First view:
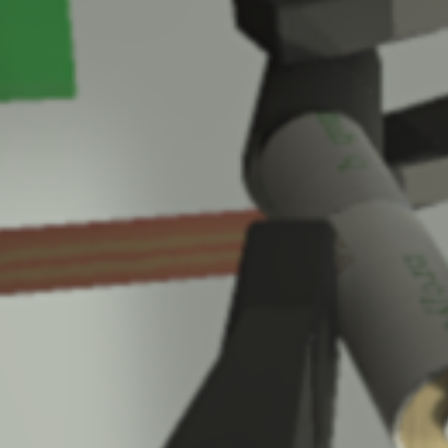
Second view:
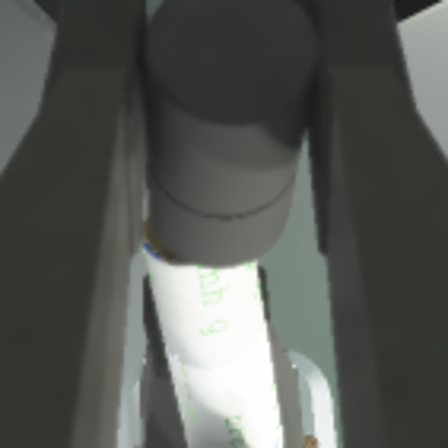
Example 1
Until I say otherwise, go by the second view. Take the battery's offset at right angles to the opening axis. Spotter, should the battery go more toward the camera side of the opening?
No

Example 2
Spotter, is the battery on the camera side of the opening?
Yes

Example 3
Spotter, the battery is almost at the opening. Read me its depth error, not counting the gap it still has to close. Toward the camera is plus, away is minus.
+1 mm

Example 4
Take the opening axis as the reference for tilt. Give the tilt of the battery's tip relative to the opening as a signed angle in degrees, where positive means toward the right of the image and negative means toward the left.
-10°

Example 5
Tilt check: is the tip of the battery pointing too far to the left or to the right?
left

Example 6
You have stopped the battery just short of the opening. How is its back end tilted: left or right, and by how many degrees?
Right, 10°

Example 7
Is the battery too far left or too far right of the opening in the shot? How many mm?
Left, 3 mm

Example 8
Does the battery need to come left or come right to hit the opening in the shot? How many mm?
Right, 3 mm

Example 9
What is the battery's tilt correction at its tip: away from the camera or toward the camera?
The tip needs 18° toward the camera.

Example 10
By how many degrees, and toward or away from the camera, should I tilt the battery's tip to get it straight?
18 degrees, toward the camera.

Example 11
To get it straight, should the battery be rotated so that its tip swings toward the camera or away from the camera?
Toward the camera
